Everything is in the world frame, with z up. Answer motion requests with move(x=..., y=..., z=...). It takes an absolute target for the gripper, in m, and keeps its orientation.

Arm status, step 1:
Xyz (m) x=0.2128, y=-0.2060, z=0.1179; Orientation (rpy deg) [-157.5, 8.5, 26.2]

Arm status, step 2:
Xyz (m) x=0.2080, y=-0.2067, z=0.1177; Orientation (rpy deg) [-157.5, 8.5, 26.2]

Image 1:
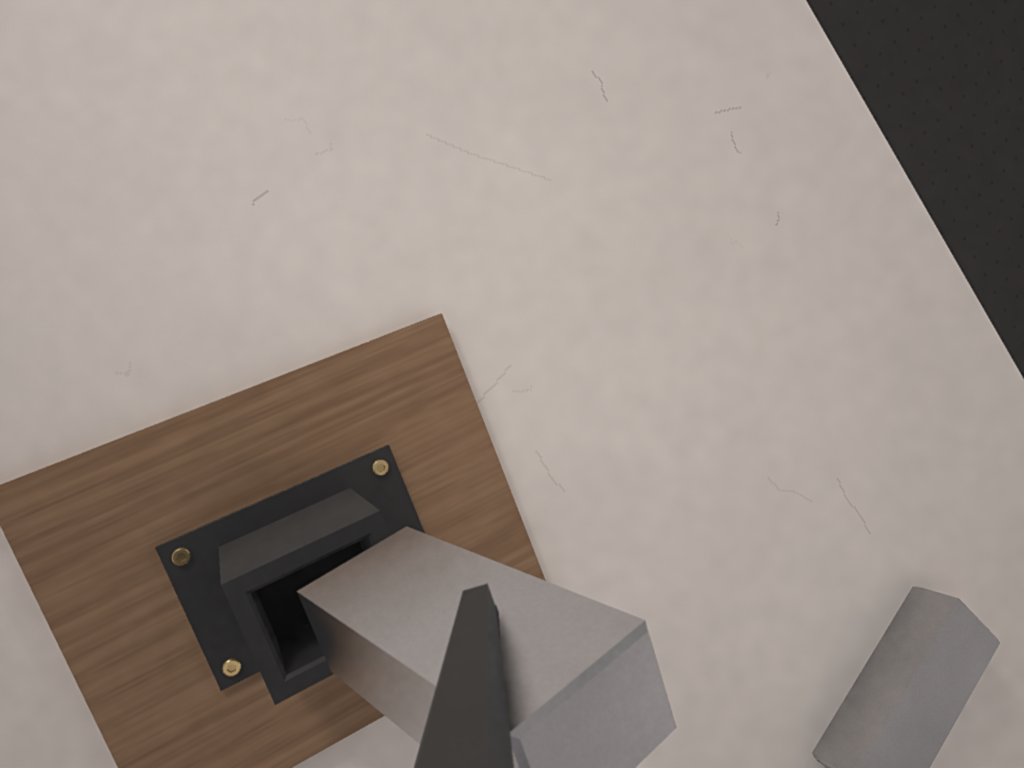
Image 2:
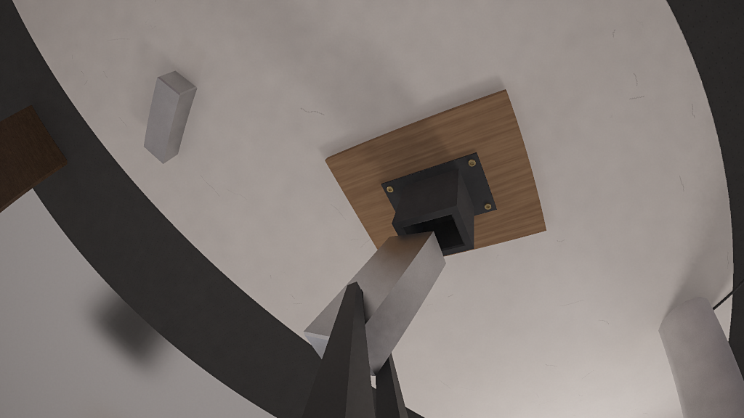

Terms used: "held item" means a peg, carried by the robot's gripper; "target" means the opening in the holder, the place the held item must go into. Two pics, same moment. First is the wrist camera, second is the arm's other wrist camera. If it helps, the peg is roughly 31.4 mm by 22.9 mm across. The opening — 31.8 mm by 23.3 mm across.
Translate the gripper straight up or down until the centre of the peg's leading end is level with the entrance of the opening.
move(x=0.2080, y=-0.2067, z=0.1094)

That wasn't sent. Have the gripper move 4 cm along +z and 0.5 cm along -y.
move(x=0.2080, y=-0.2117, z=0.1577)

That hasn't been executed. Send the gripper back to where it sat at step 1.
move(x=0.2128, y=-0.2060, z=0.1179)
